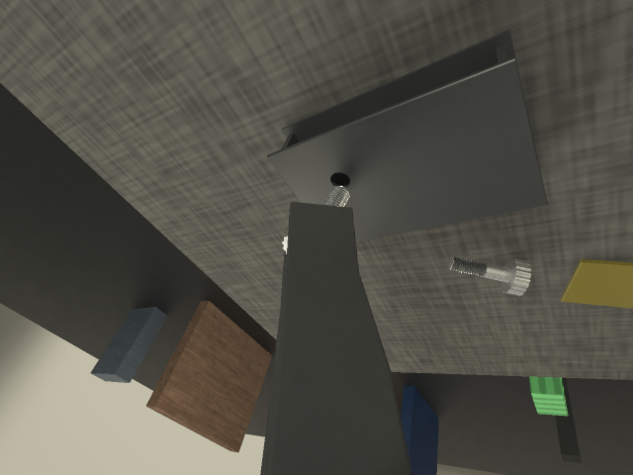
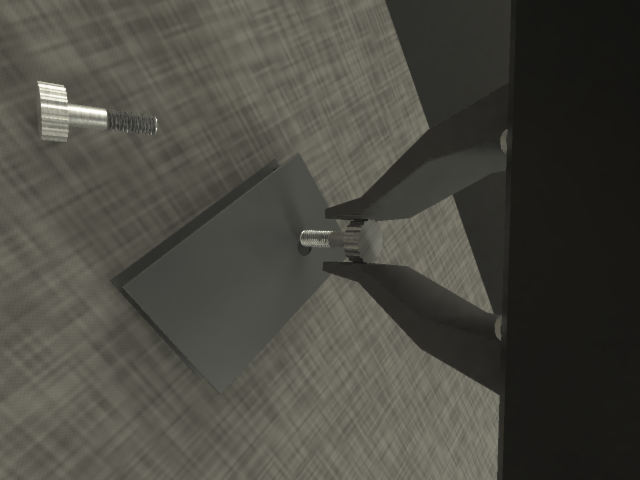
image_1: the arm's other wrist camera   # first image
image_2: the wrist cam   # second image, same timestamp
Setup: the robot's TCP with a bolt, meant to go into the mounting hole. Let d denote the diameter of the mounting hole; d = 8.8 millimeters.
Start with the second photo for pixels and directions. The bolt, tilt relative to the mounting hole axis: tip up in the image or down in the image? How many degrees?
Up, 1°
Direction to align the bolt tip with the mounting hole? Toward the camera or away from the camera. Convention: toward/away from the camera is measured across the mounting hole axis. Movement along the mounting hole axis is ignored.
Away
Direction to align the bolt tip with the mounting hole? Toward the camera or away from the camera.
Away
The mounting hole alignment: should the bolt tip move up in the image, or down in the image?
Down
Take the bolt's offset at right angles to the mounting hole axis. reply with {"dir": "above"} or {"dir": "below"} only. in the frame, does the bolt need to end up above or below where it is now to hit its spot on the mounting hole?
{"dir": "below"}
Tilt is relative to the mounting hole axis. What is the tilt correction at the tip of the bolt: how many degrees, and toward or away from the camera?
10° away from the camera
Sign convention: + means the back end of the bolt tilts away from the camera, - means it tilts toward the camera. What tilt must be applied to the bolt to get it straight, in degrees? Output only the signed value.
-10
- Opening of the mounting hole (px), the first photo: [340, 180]
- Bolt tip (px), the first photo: [341, 192]
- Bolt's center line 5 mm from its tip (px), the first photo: [337, 199]
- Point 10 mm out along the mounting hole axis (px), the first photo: [335, 195]
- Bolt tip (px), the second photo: [305, 238]
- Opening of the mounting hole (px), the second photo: [304, 246]
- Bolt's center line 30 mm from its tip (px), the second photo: [356, 240]
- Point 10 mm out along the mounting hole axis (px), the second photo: [317, 247]
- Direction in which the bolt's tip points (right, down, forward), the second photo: [-0.76, -0.04, 0.65]
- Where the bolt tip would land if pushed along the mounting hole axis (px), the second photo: [301, 238]
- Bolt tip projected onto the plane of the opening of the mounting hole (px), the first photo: [342, 188]
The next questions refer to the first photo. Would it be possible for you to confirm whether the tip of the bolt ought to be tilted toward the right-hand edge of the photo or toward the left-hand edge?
It ought to be tilted toward the left-hand edge.
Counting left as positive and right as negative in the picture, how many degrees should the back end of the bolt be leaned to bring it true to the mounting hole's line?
-10°
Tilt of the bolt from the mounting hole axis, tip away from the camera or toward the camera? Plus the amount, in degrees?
Away, 1°
